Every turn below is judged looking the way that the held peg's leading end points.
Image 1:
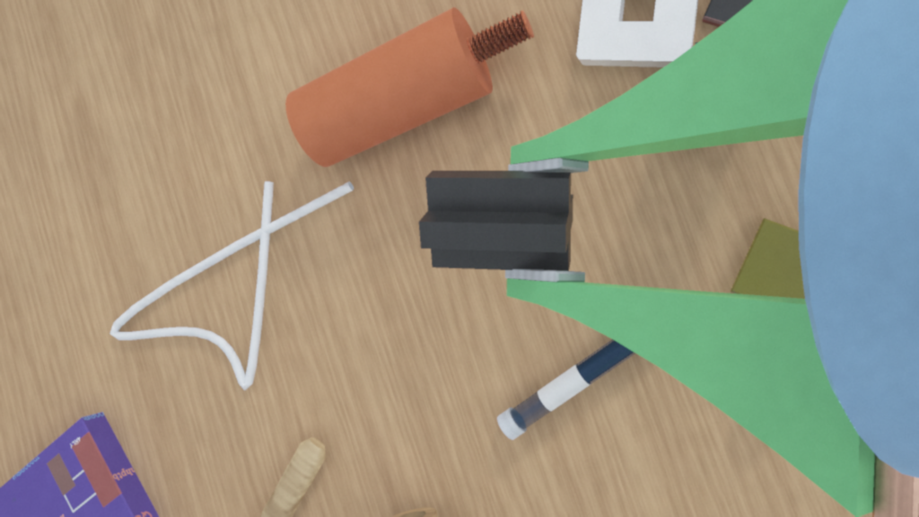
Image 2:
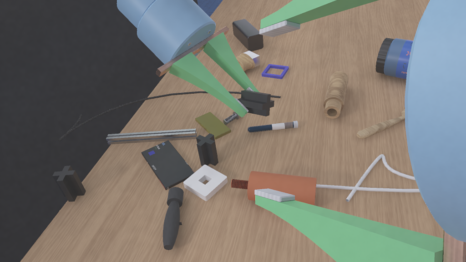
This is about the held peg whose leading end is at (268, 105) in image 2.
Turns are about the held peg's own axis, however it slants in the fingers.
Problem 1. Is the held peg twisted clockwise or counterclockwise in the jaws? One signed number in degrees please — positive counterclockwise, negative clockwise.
21
